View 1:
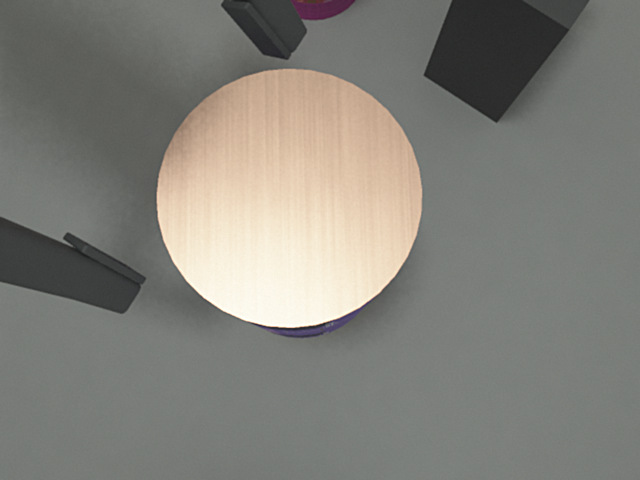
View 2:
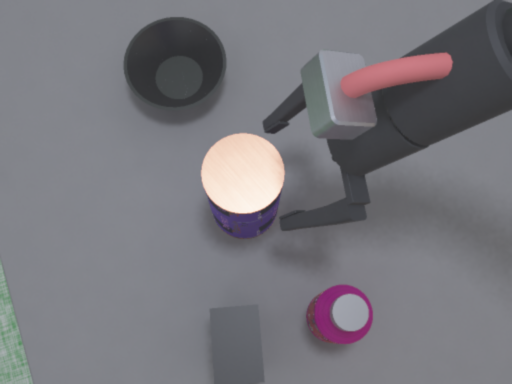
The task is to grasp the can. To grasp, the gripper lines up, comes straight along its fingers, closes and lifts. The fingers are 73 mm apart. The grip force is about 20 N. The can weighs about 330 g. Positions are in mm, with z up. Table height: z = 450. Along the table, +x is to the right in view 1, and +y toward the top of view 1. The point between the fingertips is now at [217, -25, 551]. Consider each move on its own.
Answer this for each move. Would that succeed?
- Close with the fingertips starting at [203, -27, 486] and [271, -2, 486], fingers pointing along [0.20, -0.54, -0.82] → No.
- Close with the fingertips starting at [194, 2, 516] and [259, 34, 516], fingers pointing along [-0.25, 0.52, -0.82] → No.
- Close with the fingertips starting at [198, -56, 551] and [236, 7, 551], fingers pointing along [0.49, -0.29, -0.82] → No.
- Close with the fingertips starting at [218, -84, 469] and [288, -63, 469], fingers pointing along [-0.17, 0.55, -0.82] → No.
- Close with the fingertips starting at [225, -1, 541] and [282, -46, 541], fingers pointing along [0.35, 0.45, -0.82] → Yes.
